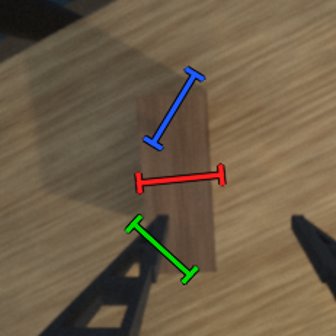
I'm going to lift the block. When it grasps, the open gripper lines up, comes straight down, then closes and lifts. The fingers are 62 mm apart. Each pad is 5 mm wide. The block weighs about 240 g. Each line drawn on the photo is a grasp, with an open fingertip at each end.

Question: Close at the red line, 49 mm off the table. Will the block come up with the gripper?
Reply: Yes
